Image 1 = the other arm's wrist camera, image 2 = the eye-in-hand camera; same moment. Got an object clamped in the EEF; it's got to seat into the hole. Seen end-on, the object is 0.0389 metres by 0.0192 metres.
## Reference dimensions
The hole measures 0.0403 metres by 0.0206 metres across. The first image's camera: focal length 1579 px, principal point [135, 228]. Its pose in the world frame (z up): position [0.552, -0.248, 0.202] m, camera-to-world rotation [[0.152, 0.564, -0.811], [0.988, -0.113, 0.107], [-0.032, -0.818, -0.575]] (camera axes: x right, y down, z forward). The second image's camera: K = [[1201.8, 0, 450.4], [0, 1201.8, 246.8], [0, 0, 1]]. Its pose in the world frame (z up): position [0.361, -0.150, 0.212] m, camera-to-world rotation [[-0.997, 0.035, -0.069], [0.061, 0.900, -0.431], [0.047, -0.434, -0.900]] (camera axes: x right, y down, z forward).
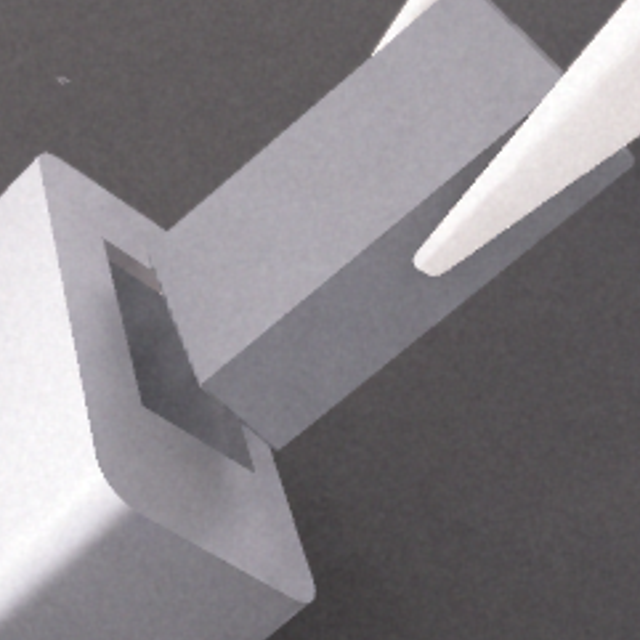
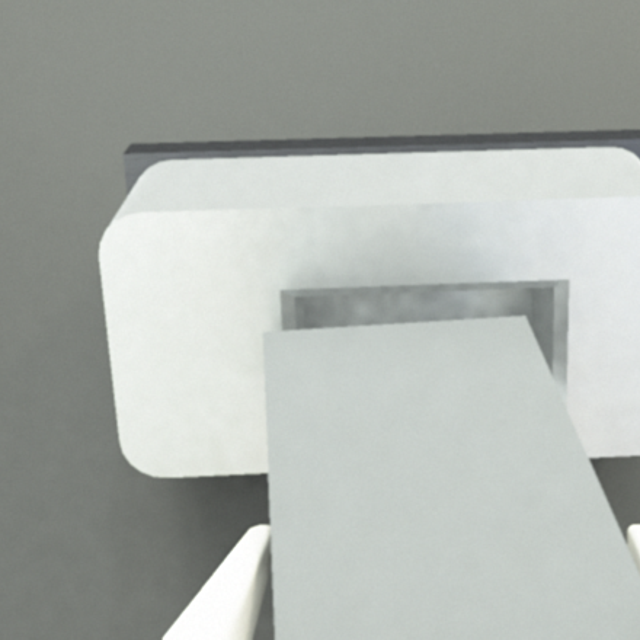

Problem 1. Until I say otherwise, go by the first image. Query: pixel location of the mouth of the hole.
[175, 350]
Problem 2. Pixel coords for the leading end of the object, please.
[206, 348]
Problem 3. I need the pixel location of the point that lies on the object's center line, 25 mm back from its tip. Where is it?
[325, 249]
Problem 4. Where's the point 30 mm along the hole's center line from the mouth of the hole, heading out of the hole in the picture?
[303, 229]
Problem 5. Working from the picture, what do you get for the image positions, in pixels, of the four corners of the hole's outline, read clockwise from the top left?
[112, 249], [197, 305], [244, 460], [149, 402]
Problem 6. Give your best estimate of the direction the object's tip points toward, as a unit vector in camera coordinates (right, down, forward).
[-0.74, 0.64, 0.20]
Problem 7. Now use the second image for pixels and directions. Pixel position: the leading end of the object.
[395, 376]
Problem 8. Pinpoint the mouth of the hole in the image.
[427, 358]
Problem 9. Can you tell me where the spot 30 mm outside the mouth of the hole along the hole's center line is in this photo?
[440, 450]
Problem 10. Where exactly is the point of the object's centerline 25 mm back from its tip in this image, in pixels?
[417, 476]
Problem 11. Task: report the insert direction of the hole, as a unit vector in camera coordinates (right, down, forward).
[-0.08, -0.32, 0.94]
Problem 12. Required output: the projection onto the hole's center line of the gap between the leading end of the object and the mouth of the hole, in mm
5.8
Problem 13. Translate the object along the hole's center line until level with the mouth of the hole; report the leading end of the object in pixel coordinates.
[394, 361]
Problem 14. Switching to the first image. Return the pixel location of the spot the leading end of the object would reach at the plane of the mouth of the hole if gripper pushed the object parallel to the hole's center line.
[182, 370]
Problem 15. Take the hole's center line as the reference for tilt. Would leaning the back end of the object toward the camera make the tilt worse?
No
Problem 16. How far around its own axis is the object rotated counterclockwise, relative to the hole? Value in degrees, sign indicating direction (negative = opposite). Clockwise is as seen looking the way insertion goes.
-0.9
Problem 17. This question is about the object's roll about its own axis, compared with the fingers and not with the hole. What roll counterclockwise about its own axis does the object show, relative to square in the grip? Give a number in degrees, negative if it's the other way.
-1.1
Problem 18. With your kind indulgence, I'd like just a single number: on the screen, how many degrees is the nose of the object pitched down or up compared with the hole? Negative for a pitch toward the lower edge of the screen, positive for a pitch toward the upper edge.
+3.2°
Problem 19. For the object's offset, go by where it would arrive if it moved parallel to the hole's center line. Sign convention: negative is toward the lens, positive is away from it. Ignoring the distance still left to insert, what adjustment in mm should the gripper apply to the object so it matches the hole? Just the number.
4.0
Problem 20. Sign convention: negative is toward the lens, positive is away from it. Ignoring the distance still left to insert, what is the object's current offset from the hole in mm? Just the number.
-4.0
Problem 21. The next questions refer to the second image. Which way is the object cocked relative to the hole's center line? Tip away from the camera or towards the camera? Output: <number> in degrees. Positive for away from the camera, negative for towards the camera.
-7.7
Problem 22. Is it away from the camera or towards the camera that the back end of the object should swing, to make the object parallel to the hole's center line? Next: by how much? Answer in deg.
7.7° towards
